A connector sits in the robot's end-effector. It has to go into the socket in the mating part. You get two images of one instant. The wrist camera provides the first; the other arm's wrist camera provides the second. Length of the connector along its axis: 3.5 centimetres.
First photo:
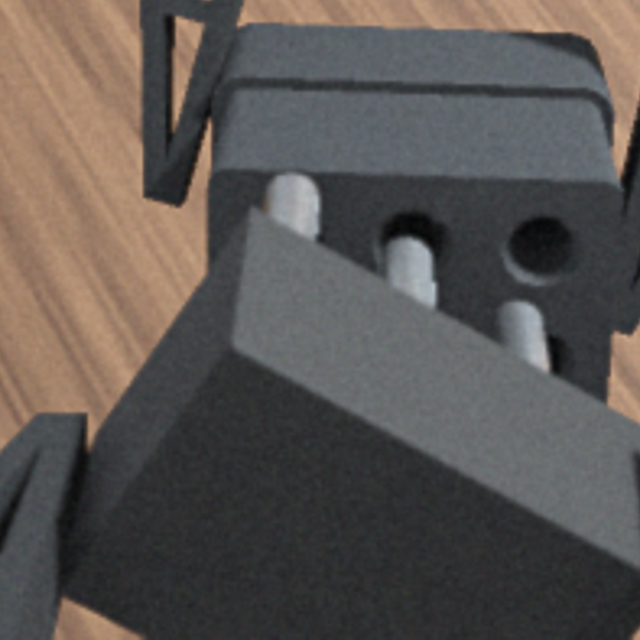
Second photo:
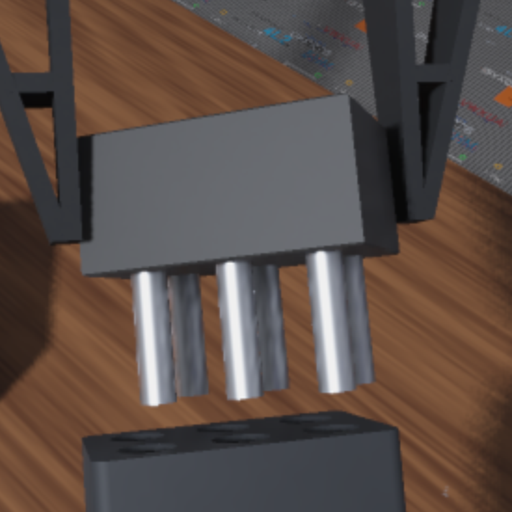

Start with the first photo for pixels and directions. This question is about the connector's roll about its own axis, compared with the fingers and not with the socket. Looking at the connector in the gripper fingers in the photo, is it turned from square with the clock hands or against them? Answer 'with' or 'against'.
with
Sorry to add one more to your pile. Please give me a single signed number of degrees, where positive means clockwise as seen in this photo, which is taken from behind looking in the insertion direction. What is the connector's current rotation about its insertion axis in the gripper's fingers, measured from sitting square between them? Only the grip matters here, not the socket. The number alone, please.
31.1
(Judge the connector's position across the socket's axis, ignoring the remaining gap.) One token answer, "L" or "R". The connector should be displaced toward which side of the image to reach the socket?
R
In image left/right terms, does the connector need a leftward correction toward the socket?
No
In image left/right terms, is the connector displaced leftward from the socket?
Yes
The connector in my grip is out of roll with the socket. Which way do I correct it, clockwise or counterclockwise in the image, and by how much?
Counterclockwise, by 30.8°.
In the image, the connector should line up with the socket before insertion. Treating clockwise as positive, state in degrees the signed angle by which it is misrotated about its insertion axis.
+30.8°
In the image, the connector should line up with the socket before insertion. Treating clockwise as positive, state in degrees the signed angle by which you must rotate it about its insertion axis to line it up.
-30.8°
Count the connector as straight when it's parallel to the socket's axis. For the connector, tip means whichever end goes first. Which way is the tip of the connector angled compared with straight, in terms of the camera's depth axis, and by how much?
Toward the camera, 1.9°
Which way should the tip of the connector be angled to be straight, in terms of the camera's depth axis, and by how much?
Away from the camera, 1.9°
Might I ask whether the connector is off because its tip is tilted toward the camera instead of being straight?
Yes
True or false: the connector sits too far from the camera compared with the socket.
False
